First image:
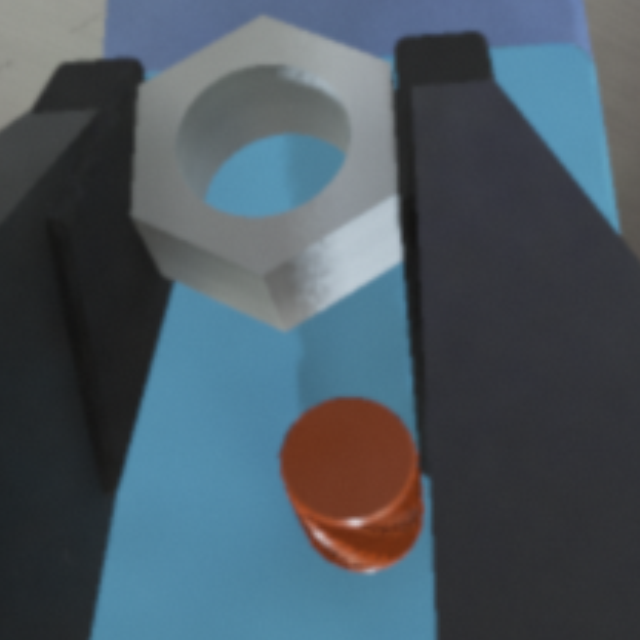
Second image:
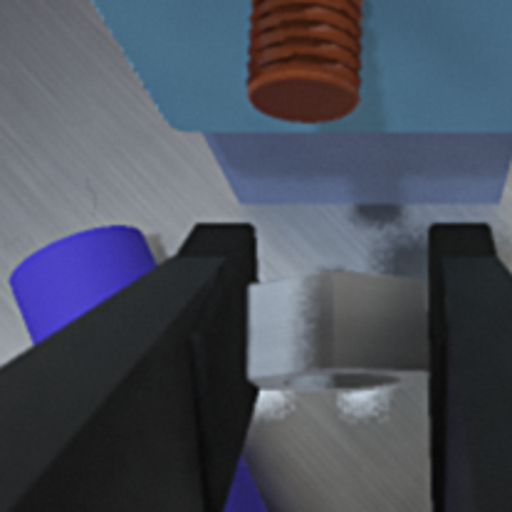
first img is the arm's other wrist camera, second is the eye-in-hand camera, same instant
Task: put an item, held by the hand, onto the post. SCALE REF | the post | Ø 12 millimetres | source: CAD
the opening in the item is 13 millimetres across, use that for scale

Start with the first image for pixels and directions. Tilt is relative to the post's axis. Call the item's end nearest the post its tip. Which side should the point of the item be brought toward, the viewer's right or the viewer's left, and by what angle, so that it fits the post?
The viewer's left, 2°
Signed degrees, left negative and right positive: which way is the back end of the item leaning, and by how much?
-2°
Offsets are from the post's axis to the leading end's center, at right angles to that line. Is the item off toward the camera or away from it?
away
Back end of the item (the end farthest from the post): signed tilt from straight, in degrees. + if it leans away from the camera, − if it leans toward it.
2°
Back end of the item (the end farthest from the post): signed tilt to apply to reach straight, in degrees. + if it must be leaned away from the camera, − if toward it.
-2°
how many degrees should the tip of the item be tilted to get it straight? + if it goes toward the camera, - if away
-2°
